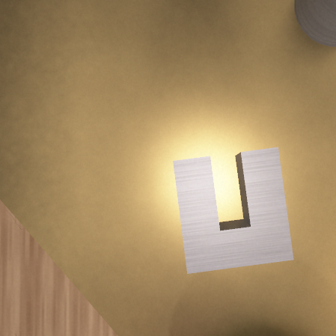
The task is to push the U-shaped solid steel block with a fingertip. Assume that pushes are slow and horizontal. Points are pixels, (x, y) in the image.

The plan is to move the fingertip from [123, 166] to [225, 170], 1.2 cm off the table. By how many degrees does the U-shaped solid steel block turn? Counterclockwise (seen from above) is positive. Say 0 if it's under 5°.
-38
